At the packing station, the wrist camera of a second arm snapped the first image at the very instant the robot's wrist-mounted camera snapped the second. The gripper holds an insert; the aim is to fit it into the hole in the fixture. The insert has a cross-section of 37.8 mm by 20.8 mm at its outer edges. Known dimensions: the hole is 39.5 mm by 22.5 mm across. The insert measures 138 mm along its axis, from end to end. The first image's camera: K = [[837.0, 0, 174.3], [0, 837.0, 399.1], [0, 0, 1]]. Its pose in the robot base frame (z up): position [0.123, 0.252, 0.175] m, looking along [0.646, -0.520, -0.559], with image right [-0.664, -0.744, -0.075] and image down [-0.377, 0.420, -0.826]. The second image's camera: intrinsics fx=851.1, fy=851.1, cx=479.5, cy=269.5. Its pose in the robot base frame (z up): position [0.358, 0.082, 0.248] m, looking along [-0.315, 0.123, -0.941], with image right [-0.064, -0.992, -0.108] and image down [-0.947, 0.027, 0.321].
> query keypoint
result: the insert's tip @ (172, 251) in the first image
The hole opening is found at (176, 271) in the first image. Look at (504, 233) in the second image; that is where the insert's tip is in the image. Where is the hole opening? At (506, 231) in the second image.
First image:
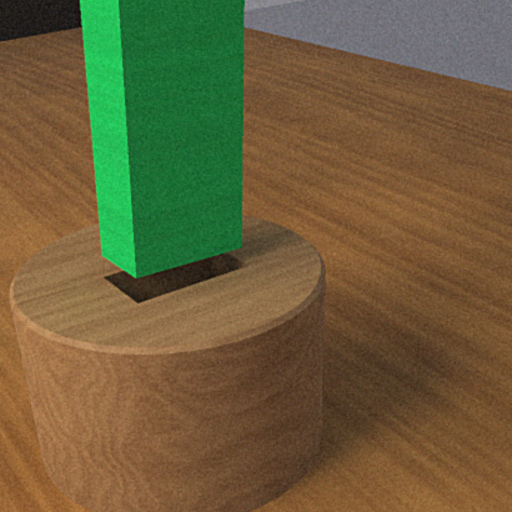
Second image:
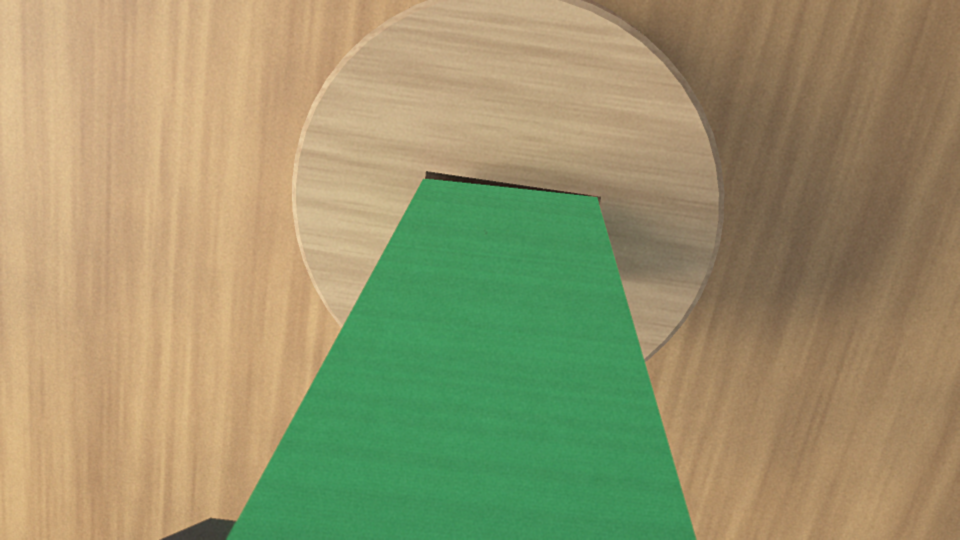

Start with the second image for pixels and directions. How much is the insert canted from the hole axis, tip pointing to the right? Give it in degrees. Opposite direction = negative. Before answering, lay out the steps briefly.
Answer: Tip at (504, 233)
50 mm back along its center line: (495, 320)
If it were straight, that would be at (480, 319)
The difference has a component of 14.7 px to the right
At about 6.08 px/mm, that's 14.7 / 6.08 = 2.4 mm
Its tail end leans asin(2.4 / 50) = 3° that way, so its tip points to the left
=> -3
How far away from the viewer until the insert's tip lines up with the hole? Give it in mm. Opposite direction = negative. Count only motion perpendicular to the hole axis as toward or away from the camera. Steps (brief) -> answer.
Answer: The second image: tip at (504, 233), hole at (506, 231)
The first image: tip at (172, 251), hole at (176, 271)
Let g be the gap along the axis, d the offset away from the second image's camera, and s the offset to the right in the second image
s ≈ -0.2 mm
In the second image it looks 0.5 mm out along the axis: 0.29 g + 0.96 d = 0.5
In the first image it looks 6.1 mm out along the axis: 0.9 g - 0.4 d + 0.16 s = 6.1
Solving: g = 6.2 mm, d = -1.4 mm
=> +1.4
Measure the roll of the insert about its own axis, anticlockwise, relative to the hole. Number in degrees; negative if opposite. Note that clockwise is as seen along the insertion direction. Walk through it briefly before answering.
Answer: Across its tip, its midline runs from (419, 224) to (590, 243)
Matched to the hole, that would run from (419, 222) to (590, 245)
So it's rolled about 2° anticlockwise
=> +2
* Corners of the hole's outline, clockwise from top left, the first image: (103, 277), (209, 243), (249, 265), (137, 303)
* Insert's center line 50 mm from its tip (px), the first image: (165, 81)
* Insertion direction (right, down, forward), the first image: [0.07, 0.83, 0.56]
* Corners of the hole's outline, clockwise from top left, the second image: (425, 170), (601, 196), (584, 290), (416, 264)
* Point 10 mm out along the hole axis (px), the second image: (502, 244)
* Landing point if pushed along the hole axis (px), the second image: (506, 226)
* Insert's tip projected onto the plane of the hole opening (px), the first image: (173, 270)
